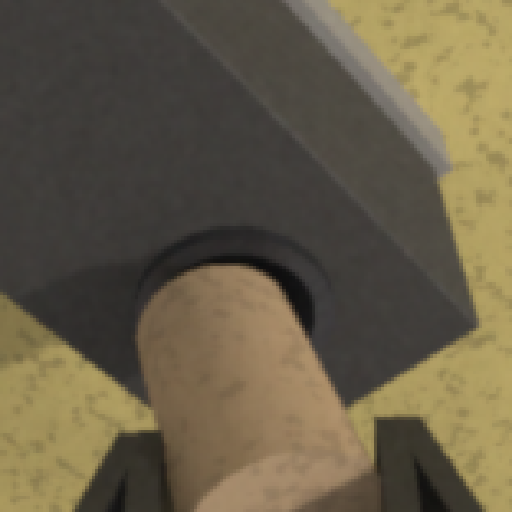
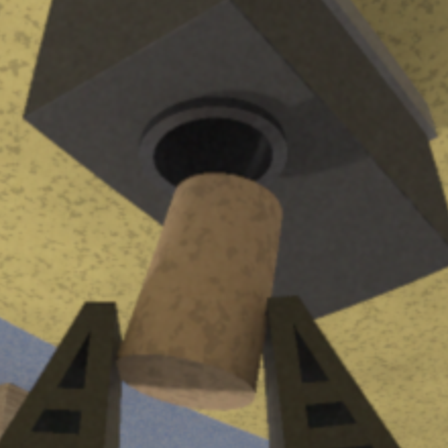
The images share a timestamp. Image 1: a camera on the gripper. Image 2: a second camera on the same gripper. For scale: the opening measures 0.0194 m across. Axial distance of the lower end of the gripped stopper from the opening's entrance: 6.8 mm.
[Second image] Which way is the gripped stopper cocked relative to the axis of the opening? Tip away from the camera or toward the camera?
Toward

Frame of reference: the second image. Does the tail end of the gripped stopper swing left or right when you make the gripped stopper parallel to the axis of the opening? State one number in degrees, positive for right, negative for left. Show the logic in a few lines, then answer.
Tip at (227, 207)
30 mm back along its center line: (185, 379)
If it were straight, that would be at (232, 380)
The difference has a component of 47.7 px left
At about 7.42 px/mm, that's 47.7 / 7.42 = 6.4 mm
Its tail end leans asin(6.4 / 30) = 12° that way, so its tip points right
=> 12

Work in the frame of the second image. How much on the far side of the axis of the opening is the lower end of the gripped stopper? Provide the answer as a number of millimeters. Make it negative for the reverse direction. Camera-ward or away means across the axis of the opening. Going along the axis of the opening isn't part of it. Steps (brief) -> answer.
The second image: tip at (227, 207), opening at (213, 158)
The first image: tip at (213, 330), opening at (234, 318)
Let g be the gap along the axis, d the offset away from the second image's camera, and s the offset to the right in the second image
s ≈ 2.1 mm
In the second image it looks 8.0 mm out along the axis: 0.76 g + 0.65 d - 0.01 s = 8.0
In the first image it looks 1.2 mm out along the axis: 0.65 g - 0.76 d + 0.06 s = 1.2
Solving: g = 6.8 mm, d = 4.4 mm
=> 4.4
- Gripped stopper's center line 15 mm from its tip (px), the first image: (245, 417)
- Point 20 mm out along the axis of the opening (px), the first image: (240, 439)
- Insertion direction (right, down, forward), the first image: [-0.06, -0.65, 0.76]
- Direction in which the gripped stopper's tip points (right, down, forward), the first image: [-0.27, -0.59, 0.76]
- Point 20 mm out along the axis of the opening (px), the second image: (215, 262)
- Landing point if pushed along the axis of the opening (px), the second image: (226, 175)
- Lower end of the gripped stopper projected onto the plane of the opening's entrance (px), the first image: (212, 291)

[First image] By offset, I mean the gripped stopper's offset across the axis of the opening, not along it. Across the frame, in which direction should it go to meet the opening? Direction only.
right
